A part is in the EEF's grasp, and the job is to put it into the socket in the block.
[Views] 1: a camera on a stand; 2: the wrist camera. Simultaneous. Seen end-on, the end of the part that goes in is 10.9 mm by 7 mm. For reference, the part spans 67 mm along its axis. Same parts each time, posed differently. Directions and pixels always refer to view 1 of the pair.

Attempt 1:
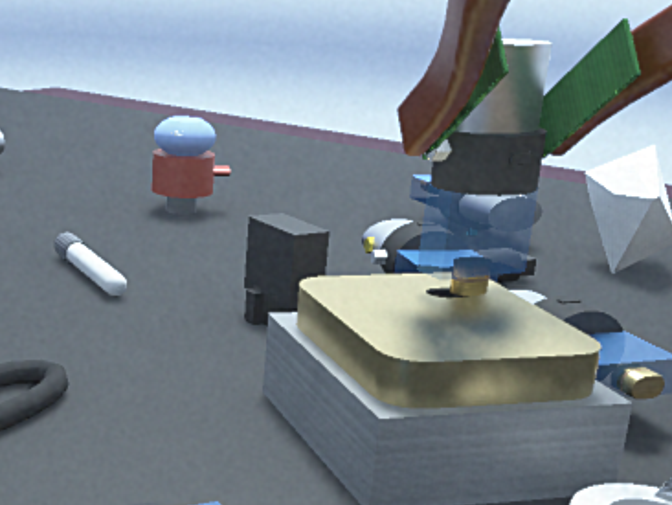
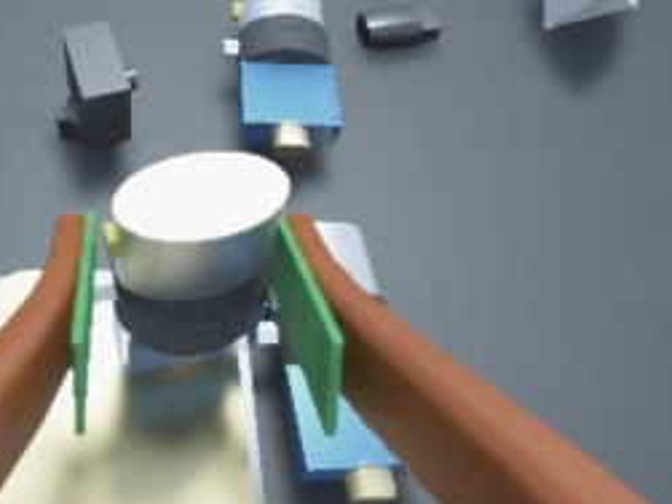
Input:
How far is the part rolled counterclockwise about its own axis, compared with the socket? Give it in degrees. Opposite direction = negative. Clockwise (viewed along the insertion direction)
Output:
+11

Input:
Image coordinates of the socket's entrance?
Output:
(449, 292)

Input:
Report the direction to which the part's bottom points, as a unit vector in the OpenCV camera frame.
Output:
[-0.04, 0.93, 0.37]

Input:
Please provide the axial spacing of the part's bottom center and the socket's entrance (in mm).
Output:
0.2

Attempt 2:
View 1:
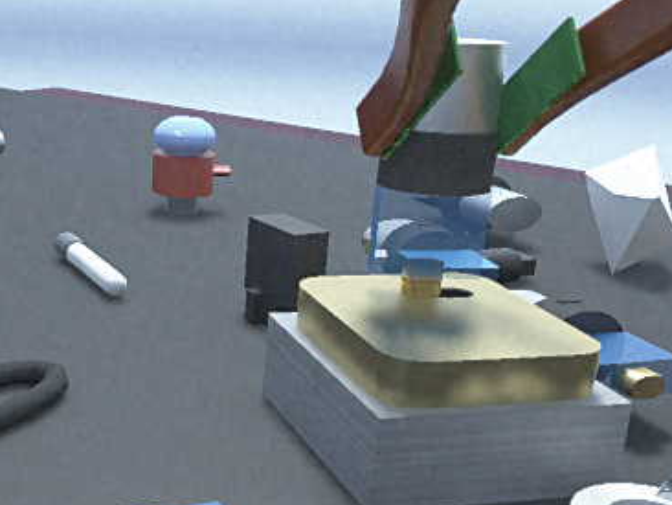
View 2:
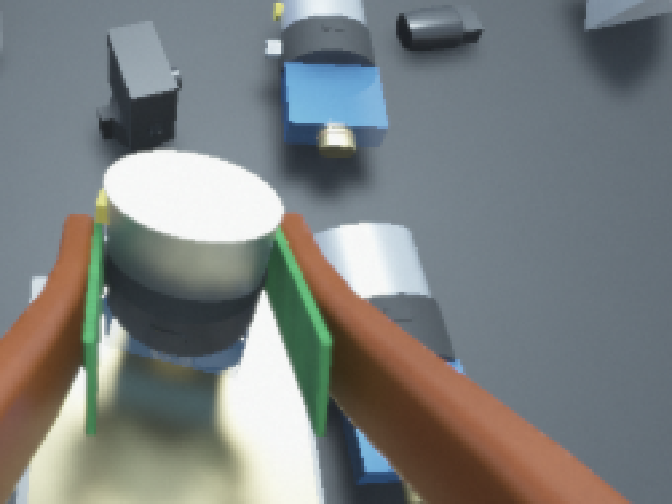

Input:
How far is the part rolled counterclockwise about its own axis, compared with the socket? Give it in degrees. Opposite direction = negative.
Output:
-14

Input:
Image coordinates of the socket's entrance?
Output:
(449, 292)

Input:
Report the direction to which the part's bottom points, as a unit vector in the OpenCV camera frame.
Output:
[-0.04, 0.93, 0.37]

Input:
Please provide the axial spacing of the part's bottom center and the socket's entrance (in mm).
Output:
0.2

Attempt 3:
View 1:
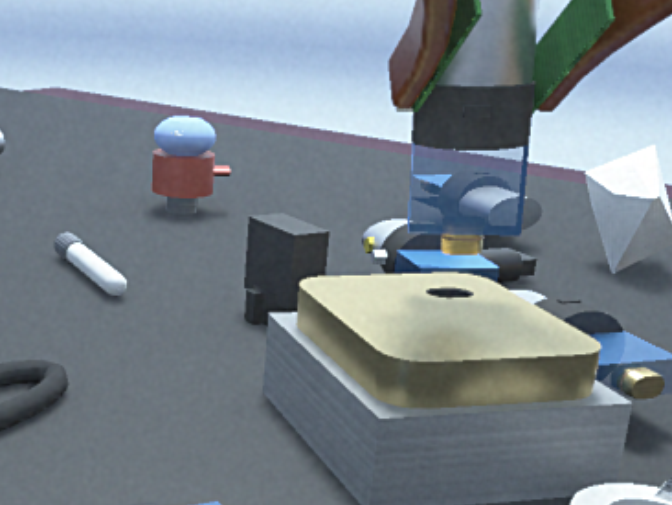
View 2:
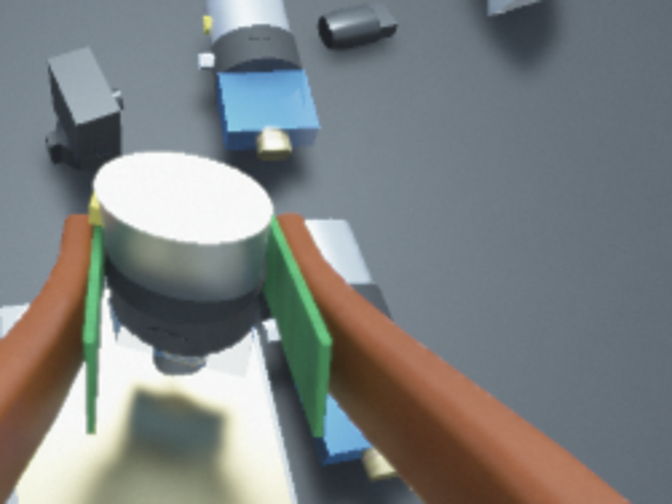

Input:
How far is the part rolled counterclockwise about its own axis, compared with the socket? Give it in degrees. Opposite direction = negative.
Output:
-23

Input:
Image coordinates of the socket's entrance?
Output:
(449, 292)

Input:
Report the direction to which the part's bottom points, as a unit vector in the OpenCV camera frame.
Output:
[0.02, 0.92, 0.39]

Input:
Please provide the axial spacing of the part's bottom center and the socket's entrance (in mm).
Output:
12.3

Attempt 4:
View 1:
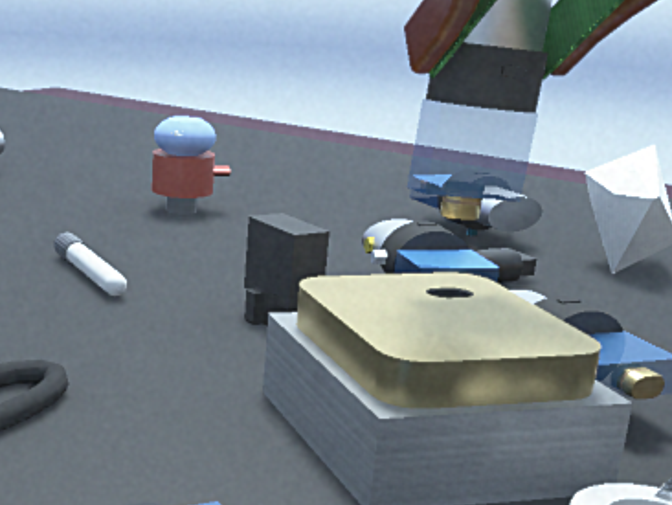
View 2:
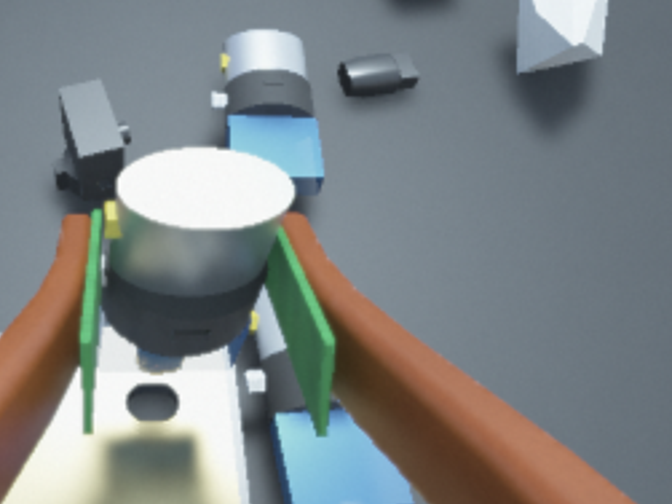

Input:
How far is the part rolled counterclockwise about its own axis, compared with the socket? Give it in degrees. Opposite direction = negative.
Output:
+2

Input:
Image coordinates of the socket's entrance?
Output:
(449, 292)

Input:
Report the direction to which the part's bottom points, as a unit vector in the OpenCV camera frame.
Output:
[-0.12, 0.94, 0.31]

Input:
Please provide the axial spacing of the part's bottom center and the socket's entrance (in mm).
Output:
20.5

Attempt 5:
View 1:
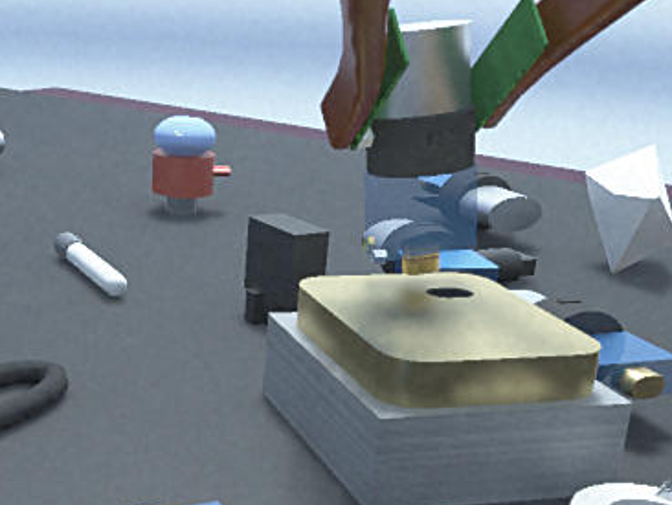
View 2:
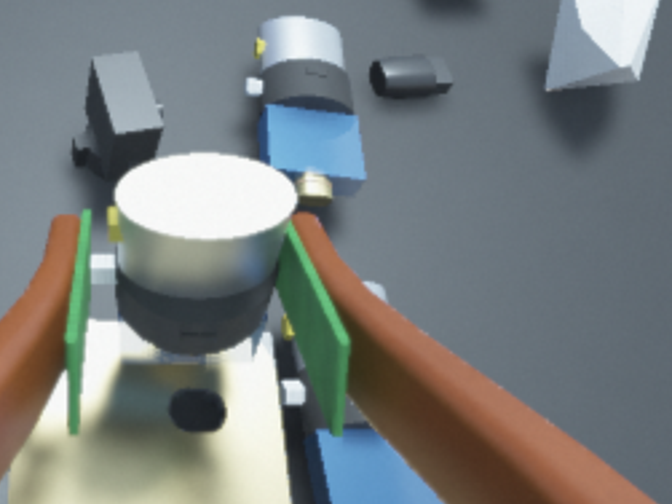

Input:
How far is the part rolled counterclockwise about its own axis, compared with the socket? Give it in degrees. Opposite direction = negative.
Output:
0

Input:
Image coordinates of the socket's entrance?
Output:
(449, 292)

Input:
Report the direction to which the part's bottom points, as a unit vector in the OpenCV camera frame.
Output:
[0.09, 0.92, 0.39]

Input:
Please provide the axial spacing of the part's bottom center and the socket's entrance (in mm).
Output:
2.9

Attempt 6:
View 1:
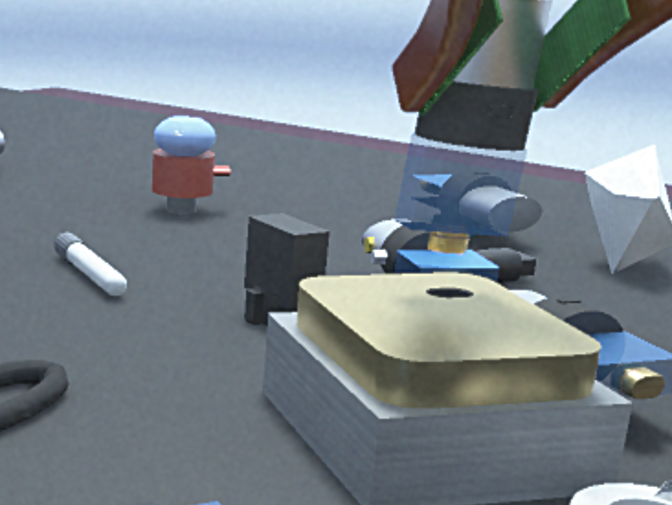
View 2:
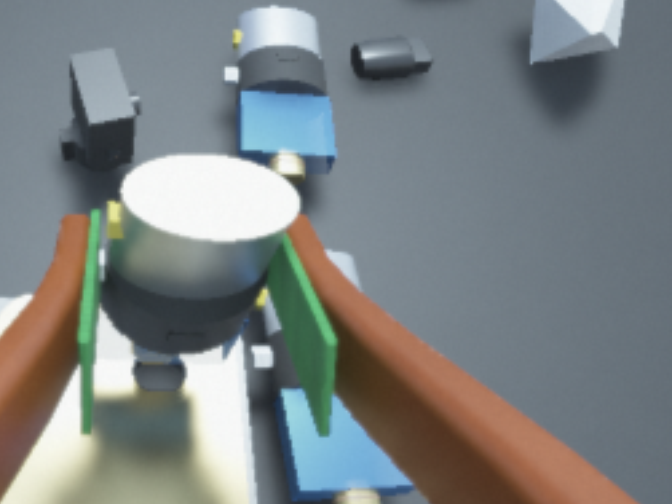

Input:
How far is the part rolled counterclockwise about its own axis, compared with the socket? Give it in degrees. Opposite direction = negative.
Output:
0

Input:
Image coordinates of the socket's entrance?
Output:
(449, 292)

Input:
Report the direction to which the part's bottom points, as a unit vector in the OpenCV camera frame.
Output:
[-0.12, 0.93, 0.36]

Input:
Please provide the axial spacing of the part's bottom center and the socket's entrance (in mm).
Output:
11.8
